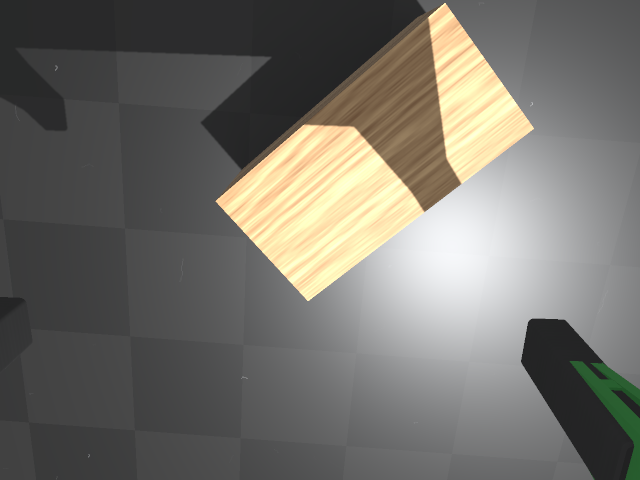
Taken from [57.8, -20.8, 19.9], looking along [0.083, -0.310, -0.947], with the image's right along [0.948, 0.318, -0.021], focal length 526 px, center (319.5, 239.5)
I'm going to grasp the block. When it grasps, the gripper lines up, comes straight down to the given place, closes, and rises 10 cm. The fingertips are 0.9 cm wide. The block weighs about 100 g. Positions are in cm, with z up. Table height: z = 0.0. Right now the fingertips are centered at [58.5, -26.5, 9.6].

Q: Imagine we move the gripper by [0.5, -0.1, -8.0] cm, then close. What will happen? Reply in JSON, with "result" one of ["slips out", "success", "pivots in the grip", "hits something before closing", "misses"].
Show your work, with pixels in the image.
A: Open fingertips: [161, 224] and [458, 236]
Their height above the table: 1.5 cm
Way in: clear.
The fingers overlap it by 3.3 cm from their tips.
They meet a corner or a slope.
That's too steep for friction to hold.
Answer: {"result": "slips out"}

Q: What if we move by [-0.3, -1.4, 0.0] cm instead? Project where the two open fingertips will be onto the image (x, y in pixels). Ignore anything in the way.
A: [9, 370] and [484, 390]
